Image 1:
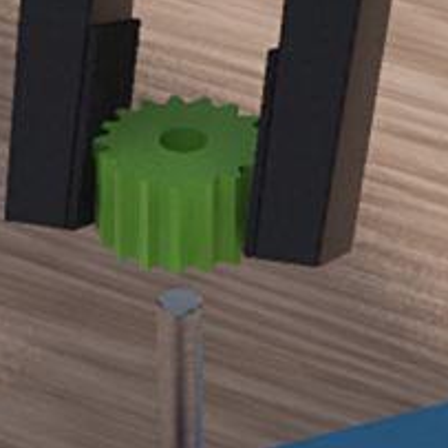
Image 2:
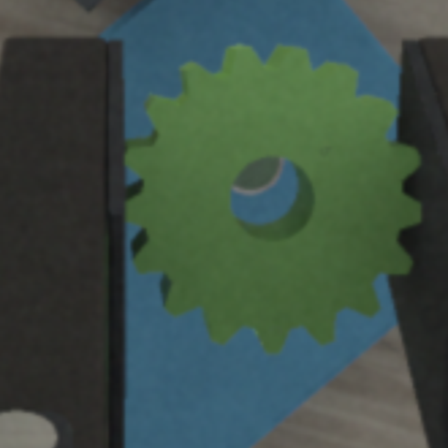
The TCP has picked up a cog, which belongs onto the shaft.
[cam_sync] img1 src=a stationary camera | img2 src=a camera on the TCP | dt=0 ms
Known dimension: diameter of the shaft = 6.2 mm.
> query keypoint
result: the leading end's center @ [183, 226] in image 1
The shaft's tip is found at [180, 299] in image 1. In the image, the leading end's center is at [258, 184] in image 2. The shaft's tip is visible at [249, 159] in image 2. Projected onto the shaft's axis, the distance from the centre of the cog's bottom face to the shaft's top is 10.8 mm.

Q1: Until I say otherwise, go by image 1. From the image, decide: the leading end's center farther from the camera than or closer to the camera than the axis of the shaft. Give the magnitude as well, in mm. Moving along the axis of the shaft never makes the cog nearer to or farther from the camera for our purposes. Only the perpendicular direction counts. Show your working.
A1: Leading end at [183, 226], shaft at [180, 299]
Gap along the axis ≈ 10.8 mm
Pushed straight on, it lands at [182, 294]
Its miss has a component of 5.2 px farther from the camera
Scale that way ≈ 4.04 px/mm
Offset = 5.2 / 4.04 = 1.3 mm
Final answer: 1.3 mm farther
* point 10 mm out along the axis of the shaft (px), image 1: [180, 236]
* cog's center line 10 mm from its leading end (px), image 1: [183, 162]
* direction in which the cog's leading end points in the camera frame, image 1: [0.02, 0.89, 0.46]
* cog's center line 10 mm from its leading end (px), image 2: [268, 195]
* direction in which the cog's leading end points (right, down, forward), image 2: [0.00, 0.07, 1.00]
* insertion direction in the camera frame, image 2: [0.00, 0.07, 1.00]
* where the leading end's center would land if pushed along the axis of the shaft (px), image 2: [249, 174]
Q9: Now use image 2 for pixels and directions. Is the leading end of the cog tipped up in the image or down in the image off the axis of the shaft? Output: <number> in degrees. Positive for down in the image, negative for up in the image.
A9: 0
